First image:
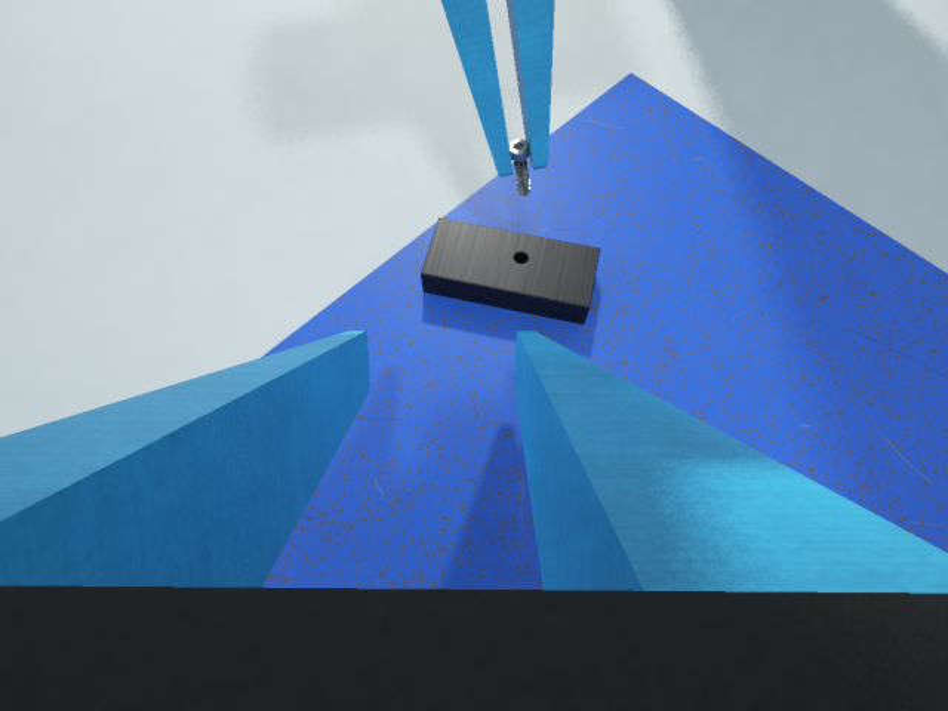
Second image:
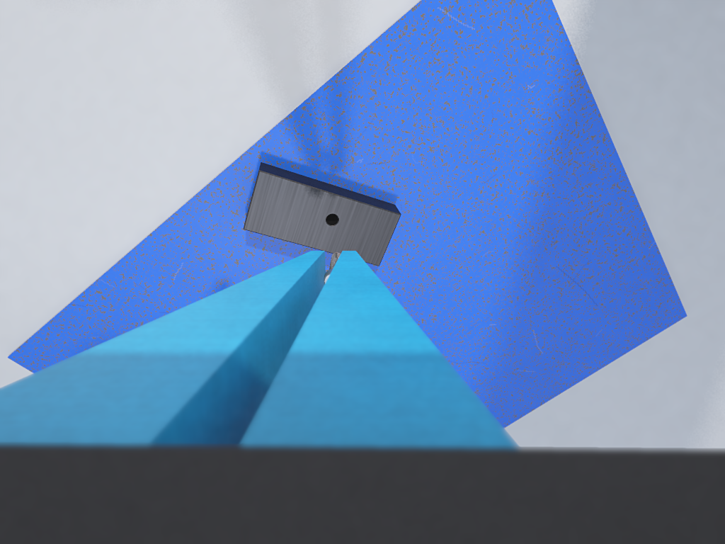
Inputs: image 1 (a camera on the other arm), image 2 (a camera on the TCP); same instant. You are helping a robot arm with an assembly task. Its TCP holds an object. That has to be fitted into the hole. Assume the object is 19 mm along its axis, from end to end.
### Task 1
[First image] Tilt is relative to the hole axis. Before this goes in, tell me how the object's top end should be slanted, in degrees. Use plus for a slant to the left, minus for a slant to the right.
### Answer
-9°
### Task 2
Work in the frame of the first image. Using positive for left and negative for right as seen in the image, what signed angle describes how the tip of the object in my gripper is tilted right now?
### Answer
-9°
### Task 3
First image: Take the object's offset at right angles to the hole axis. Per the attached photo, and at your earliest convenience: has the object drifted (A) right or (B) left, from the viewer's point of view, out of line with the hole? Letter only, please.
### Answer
B
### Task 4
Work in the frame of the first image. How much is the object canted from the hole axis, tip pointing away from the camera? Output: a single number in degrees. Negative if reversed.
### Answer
0
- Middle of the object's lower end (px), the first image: (524,192)
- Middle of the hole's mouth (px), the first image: (521,257)
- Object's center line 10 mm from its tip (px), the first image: (521,169)
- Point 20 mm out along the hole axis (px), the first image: (525,224)
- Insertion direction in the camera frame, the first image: [0.00, 0.43, 0.91]
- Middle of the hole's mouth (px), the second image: (332,220)
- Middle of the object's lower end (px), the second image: (336,257)
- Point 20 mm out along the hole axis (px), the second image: (336,238)
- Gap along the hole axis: 36.5 mm
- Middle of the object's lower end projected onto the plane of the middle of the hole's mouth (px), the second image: (328,220)
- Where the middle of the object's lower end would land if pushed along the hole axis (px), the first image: (516,258)
